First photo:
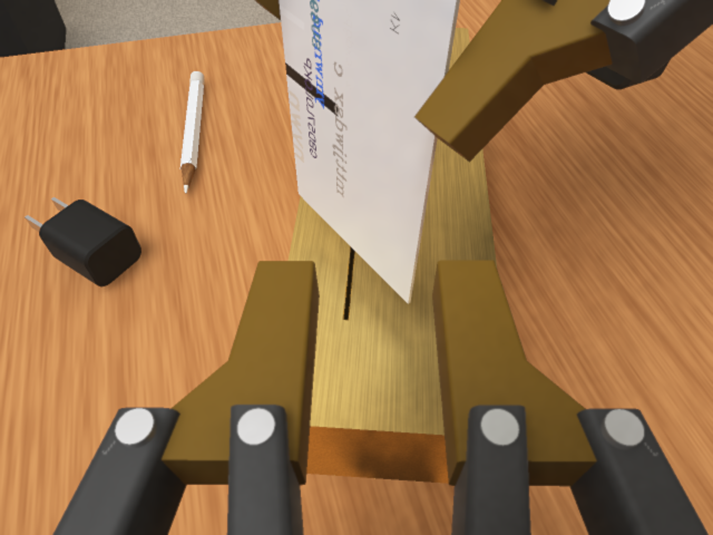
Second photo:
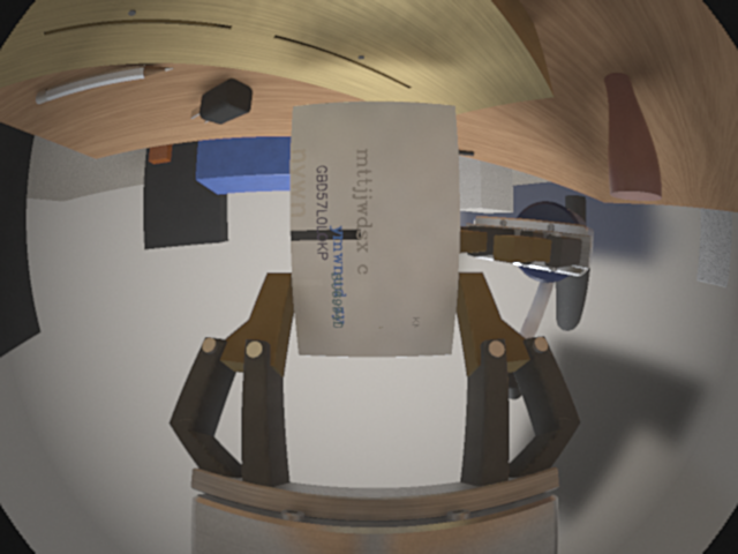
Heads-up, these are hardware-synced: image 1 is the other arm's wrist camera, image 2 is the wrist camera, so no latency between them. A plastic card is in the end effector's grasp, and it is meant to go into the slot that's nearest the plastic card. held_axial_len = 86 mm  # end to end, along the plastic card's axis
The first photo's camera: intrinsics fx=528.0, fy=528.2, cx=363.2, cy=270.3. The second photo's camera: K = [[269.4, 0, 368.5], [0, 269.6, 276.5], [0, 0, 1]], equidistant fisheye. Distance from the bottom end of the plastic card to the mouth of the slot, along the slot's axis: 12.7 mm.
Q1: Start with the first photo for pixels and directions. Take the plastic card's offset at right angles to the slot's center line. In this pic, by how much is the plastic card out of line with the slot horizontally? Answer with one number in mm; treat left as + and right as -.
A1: +0.8 mm
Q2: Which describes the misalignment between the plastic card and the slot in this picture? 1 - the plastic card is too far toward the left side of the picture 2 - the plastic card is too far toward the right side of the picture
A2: 1
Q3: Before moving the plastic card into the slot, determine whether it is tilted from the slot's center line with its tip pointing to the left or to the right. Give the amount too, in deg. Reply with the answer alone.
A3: 0 degrees
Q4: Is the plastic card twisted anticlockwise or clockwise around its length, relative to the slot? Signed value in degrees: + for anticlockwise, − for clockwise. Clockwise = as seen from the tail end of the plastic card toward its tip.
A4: 42
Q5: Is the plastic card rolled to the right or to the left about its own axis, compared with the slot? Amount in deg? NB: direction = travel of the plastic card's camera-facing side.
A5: right, 42 degrees
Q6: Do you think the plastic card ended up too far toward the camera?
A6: Yes
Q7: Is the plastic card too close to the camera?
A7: Yes.
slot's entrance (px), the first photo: (352, 249)
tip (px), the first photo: (350, 244)
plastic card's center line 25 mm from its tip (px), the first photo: (350, 181)
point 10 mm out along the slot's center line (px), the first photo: (352, 229)
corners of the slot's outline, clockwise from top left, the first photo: (355, 193), (359, 193), (348, 317), (343, 316)
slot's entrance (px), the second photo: (353, 62)
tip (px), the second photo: (374, 101)
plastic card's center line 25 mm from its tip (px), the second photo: (374, 172)
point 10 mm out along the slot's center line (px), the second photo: (353, 86)
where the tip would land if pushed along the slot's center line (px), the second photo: (373, 70)
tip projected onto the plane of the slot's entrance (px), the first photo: (349, 270)
